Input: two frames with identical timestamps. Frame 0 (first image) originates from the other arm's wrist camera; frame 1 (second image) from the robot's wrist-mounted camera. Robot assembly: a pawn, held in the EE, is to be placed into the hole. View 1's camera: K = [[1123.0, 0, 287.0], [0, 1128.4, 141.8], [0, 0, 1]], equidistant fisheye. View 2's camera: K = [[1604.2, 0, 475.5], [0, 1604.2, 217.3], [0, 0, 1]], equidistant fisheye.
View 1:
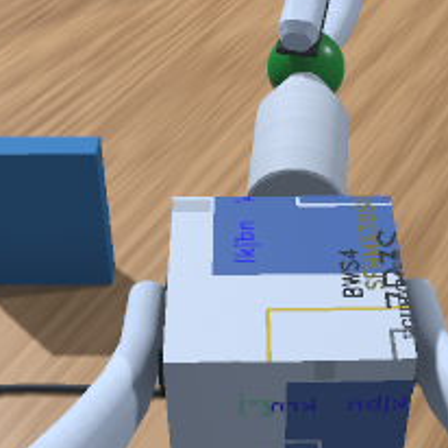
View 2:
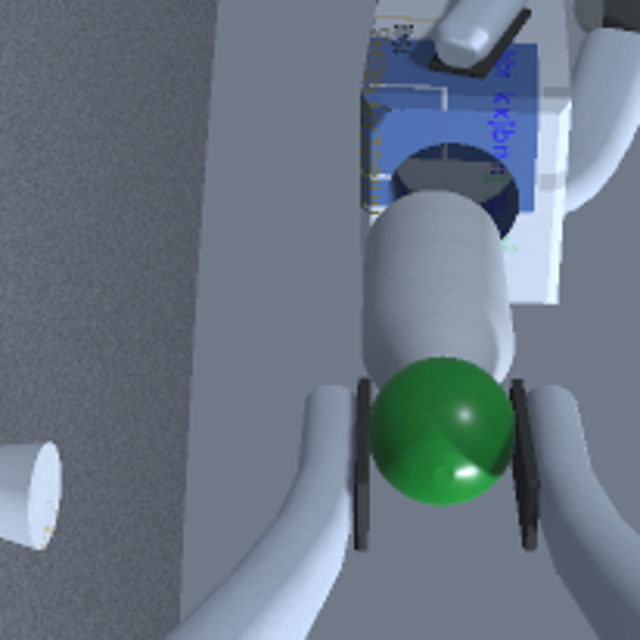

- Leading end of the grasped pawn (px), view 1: (295, 208)
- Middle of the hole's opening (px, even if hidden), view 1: (285, 264)
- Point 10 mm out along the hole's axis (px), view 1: (283, 224)
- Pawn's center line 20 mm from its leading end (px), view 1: (301, 136)
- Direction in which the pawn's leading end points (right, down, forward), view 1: [-0.06, 0.64, -0.76]
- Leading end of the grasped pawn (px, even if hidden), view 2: (433, 250)
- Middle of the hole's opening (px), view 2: (452, 201)
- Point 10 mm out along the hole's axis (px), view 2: (450, 239)
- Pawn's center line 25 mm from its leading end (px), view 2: (438, 349)
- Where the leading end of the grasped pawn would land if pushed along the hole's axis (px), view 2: (438, 186)
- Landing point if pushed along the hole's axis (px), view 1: (299, 273)
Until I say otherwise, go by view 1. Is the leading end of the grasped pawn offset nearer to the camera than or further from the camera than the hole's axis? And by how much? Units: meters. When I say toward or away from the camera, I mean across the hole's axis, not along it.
0.0022 m further
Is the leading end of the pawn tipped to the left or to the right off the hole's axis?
Left
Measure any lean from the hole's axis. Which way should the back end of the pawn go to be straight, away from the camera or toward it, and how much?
Away from the camera, 3.2 degrees.
